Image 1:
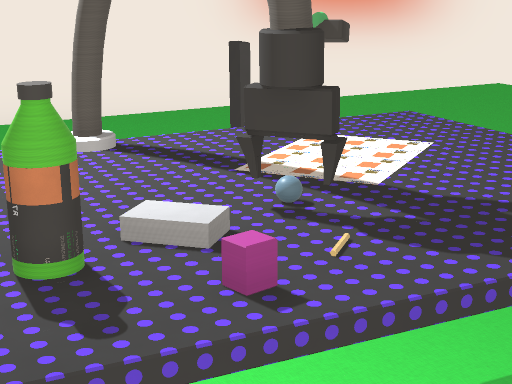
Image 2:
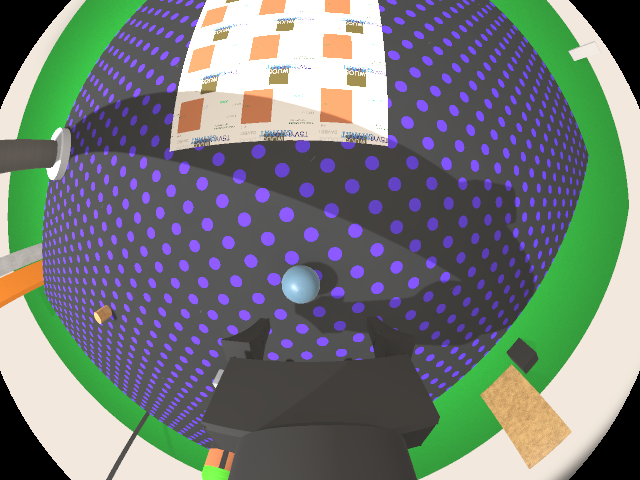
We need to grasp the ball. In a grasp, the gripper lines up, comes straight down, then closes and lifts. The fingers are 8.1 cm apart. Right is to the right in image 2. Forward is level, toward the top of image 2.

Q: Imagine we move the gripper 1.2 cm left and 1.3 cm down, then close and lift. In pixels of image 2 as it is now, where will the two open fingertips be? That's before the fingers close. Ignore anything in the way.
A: [259, 314] and [350, 314]

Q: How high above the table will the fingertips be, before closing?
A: 2.1 cm

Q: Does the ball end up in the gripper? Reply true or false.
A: false

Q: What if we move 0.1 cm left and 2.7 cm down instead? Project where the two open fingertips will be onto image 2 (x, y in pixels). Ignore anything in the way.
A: [274, 307] and [360, 306]

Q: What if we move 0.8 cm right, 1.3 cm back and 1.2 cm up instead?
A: [279, 344] and [377, 341]
